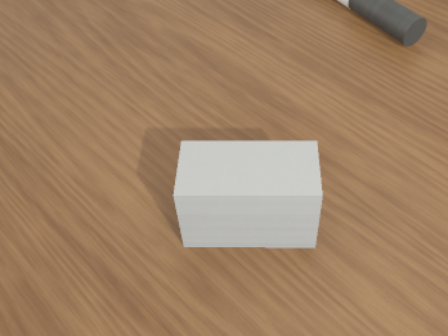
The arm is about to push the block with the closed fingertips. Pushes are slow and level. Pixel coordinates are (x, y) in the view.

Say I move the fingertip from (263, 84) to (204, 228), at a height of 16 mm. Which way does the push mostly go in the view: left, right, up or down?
down

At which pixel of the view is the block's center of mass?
(249, 195)

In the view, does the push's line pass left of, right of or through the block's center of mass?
Left of it

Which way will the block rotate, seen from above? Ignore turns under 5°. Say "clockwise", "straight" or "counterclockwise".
counterclockwise
